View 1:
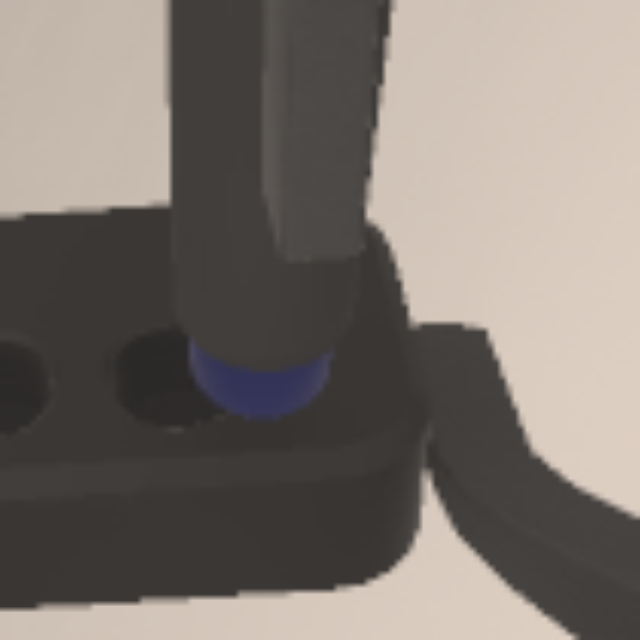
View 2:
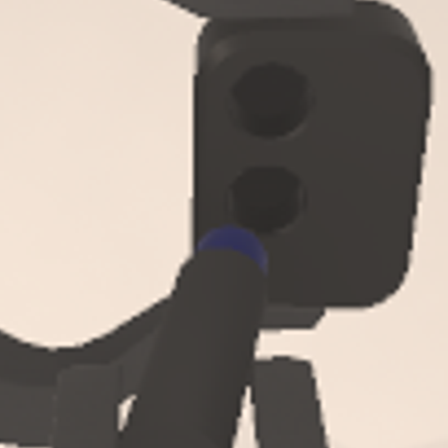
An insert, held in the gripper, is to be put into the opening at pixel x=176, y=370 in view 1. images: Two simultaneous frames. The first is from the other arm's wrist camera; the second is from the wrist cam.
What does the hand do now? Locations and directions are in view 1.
Swing the insert's tail end 9.4 degrees further from the camera, pivoting on its tip. Move the insert 6.7 mm to the left and 4.5 mm further from the camera. Then guide it straight in.
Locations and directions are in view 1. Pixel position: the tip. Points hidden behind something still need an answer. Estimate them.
(259, 362)
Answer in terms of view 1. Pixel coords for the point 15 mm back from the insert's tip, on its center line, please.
(266, 240)
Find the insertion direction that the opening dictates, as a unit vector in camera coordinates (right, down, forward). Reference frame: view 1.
[0.08, 0.77, 0.63]
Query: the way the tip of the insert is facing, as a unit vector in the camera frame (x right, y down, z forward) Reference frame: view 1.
[0.06, 0.66, 0.75]
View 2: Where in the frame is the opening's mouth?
(265, 201)
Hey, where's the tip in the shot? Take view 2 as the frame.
(231, 256)
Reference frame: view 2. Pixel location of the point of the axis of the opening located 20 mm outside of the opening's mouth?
(271, 272)
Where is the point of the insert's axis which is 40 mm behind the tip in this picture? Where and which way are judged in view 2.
(180, 428)
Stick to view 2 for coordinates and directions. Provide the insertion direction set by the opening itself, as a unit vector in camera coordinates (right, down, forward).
[0.06, -0.53, 0.85]
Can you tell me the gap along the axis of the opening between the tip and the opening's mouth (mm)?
5.5 mm
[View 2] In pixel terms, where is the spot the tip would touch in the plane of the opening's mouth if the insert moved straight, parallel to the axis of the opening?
(230, 237)
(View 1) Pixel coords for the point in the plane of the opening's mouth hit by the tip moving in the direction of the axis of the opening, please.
(259, 409)
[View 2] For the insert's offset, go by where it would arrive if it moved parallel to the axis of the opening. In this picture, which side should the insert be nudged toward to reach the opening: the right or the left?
It should be nudged toward the right.
